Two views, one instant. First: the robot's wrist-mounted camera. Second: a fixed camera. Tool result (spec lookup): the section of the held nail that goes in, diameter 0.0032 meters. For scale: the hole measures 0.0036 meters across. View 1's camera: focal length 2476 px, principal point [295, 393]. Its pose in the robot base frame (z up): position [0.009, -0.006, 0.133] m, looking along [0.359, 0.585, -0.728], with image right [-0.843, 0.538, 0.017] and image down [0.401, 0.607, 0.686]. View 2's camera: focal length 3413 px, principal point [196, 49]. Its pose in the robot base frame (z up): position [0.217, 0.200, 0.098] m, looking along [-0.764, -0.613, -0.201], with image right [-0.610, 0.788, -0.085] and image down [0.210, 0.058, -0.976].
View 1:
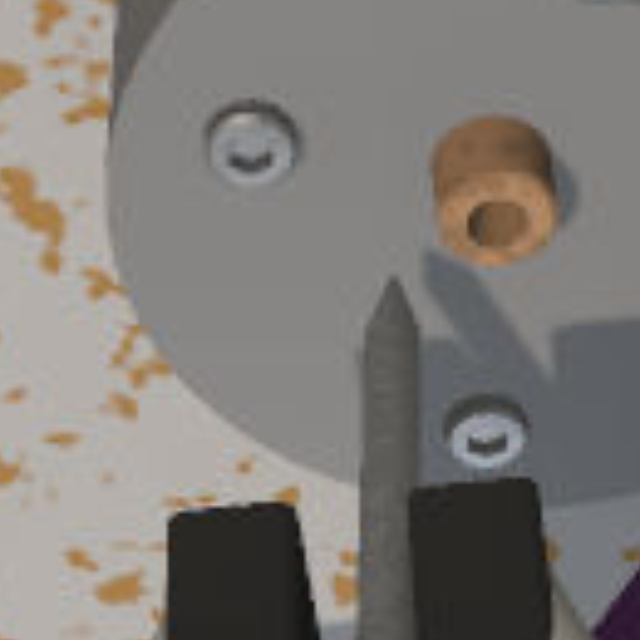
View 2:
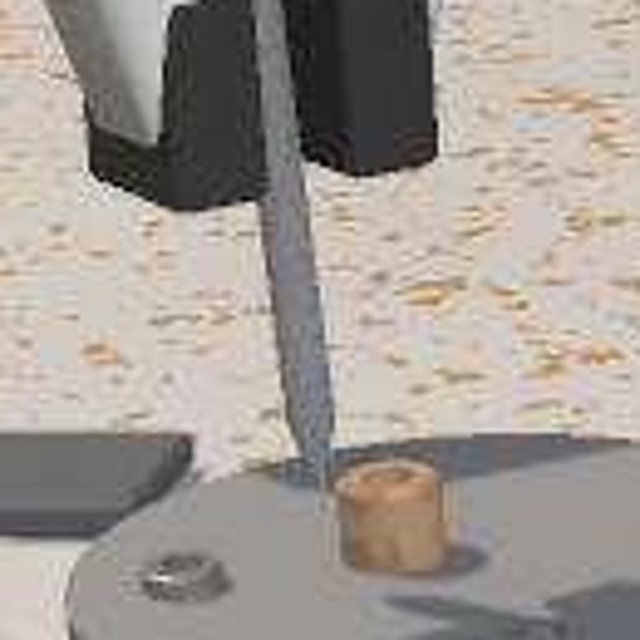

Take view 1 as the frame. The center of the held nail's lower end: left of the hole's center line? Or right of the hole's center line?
Left
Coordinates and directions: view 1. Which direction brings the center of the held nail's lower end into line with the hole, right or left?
Right
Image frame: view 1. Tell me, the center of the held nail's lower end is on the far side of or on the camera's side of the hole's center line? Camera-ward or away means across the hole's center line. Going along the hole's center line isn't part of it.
Far side
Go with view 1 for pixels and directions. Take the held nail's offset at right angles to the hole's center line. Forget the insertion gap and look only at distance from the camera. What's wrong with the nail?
Too far from the camera.
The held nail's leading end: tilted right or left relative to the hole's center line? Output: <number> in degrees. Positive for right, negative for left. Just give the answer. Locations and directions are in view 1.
3
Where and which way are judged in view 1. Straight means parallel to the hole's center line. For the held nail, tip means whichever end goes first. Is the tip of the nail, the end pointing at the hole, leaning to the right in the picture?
Yes
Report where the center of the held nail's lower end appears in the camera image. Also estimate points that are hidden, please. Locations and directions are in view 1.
[394, 278]
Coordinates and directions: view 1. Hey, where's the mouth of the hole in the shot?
[498, 223]
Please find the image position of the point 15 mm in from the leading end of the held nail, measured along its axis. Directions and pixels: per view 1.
[390, 468]
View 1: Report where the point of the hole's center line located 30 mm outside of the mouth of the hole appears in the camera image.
[546, 626]
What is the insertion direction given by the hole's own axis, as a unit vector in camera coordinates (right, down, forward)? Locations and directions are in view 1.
[-0.02, -0.69, 0.73]
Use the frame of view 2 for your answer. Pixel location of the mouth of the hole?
[388, 476]
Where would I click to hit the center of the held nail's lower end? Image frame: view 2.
[320, 489]
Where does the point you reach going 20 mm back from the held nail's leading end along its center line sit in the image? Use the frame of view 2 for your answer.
[280, 188]
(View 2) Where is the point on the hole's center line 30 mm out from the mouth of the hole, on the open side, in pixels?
[353, 24]
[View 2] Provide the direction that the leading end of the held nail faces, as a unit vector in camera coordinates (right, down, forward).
[0.13, 0.96, 0.23]
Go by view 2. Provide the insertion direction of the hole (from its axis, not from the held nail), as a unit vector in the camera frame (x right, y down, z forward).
[0.08, 0.98, 0.20]
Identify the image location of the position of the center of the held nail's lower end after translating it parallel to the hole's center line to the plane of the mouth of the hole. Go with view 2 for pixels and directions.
[321, 506]
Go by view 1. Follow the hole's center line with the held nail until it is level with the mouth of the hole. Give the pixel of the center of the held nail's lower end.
[393, 265]
